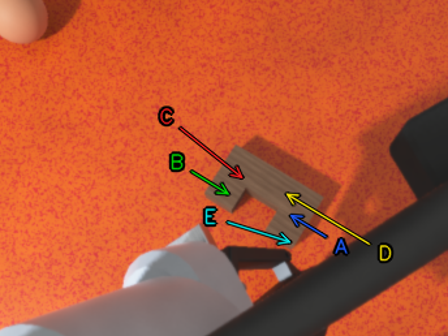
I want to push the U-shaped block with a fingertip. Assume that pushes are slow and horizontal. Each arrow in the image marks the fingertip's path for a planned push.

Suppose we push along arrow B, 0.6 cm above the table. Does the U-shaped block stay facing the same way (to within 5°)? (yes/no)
no
